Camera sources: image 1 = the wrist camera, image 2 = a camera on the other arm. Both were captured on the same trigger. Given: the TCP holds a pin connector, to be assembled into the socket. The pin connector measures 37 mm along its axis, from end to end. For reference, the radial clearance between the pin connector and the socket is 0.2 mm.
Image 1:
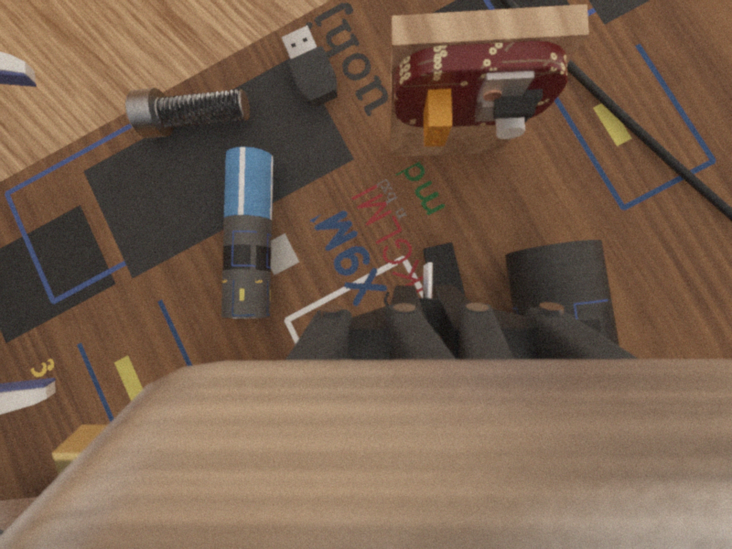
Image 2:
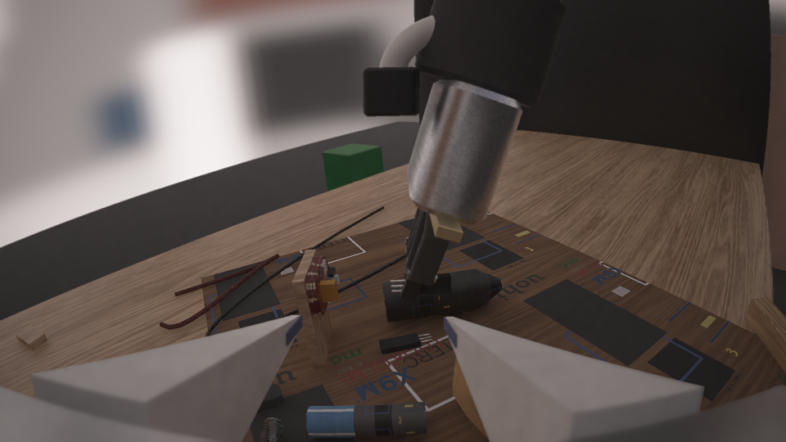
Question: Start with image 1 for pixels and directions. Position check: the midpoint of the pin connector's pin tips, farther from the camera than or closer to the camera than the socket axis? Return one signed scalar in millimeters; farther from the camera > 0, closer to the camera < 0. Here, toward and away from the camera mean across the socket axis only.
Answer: -2.5

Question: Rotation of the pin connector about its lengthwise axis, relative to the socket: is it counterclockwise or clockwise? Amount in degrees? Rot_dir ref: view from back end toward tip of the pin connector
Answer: clockwise, 2.4°

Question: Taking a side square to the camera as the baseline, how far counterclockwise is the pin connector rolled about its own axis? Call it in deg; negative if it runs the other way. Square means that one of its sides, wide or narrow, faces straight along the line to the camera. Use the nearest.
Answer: -8.1

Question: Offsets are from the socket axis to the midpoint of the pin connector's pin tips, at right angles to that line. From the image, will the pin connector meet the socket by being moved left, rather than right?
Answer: No

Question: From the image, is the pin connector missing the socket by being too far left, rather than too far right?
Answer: Yes

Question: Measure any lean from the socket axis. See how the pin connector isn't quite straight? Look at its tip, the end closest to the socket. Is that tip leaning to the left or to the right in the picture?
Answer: Right

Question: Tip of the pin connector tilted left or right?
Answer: Right

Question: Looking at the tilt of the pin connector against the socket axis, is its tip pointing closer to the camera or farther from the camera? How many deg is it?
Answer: closer, 0.7°
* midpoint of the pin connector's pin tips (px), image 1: (428, 264)
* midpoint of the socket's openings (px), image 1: (437, 137)
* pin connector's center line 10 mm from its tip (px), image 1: (427, 302)
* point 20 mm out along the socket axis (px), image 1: (439, 209)
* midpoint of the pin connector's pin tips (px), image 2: (391, 286)
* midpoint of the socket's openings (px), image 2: (336, 290)
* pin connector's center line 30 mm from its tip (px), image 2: (440, 283)
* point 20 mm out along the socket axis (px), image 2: (368, 288)
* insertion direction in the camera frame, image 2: [-1.00, 0.09, 0.04]
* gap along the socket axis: 34.8 mm
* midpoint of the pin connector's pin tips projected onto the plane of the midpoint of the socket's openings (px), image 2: (335, 290)
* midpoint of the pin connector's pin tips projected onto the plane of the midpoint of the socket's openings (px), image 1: (425, 134)
